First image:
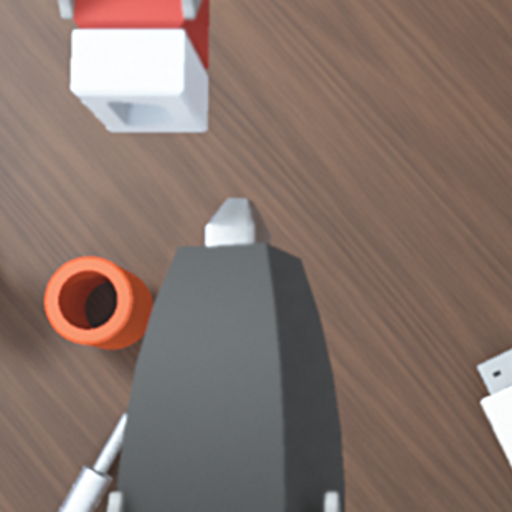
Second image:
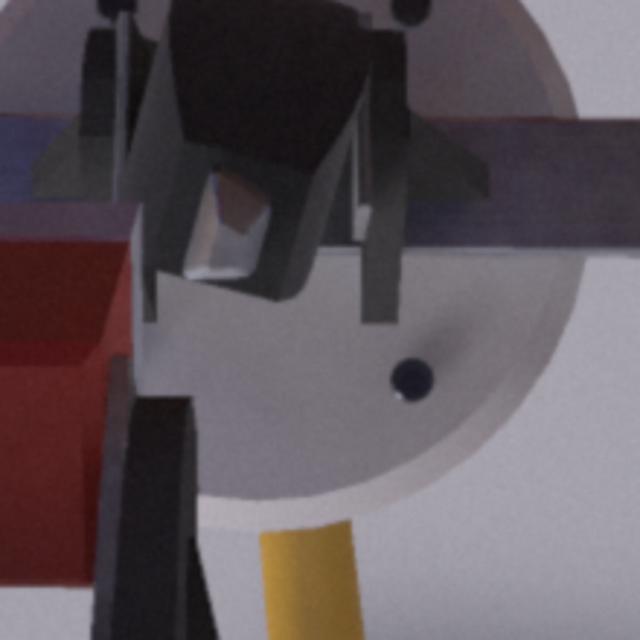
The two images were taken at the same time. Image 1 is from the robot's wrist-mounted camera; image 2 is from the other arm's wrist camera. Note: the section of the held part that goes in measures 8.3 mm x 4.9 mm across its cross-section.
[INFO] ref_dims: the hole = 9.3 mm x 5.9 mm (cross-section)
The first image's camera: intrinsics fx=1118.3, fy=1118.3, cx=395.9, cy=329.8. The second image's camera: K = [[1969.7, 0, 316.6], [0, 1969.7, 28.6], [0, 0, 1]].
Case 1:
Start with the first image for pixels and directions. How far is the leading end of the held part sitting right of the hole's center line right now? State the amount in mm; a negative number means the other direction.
10.6
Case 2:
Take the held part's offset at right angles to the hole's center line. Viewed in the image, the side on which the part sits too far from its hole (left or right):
Right
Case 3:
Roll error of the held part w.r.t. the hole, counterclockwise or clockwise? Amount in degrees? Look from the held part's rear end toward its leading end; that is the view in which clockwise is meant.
15° counterclockwise
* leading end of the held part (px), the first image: (242, 201)
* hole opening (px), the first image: (143, 114)
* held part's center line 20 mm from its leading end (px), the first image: (239, 388)
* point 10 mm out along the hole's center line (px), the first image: (140, 206)
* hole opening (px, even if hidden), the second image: (57, 306)
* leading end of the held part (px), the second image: (227, 249)
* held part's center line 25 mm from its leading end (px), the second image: (241, 143)
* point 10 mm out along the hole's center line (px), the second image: (75, 252)
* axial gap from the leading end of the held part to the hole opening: 9.3 mm
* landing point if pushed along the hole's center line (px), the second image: (220, 299)
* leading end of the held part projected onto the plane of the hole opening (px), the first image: (243, 116)
